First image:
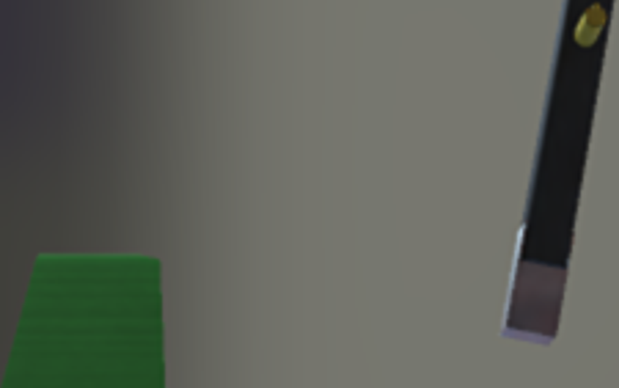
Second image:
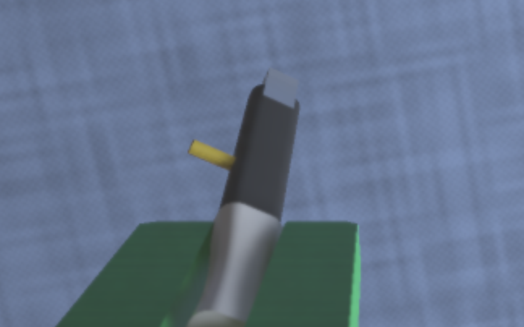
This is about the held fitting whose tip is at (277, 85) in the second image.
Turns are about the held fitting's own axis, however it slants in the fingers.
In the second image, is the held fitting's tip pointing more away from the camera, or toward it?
Away

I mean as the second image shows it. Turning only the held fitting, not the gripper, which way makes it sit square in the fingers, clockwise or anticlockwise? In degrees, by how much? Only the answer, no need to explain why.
Anticlockwise, 30°

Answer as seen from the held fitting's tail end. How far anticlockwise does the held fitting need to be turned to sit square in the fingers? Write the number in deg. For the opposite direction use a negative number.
30

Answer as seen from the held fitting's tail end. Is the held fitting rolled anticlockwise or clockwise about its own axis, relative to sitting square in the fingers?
Clockwise
